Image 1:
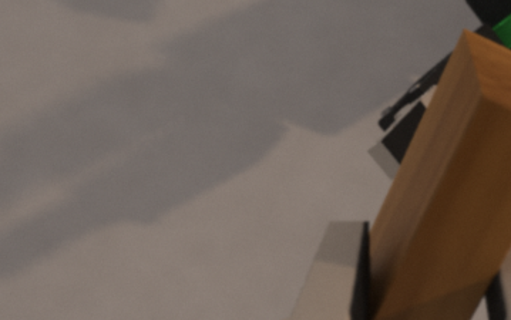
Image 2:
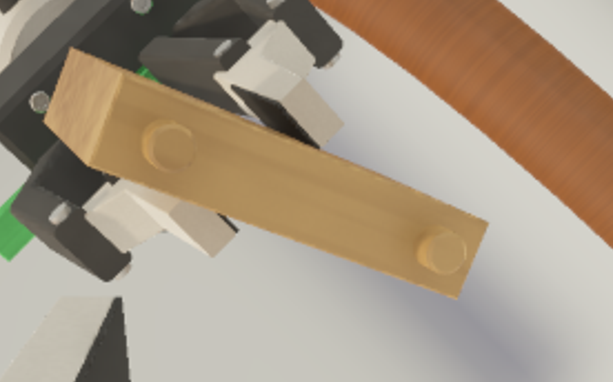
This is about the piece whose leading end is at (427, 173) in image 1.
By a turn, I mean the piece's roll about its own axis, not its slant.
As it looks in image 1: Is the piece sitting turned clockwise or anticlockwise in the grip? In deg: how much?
24.2° clockwise
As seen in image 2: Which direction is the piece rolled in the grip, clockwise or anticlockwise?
anticlockwise
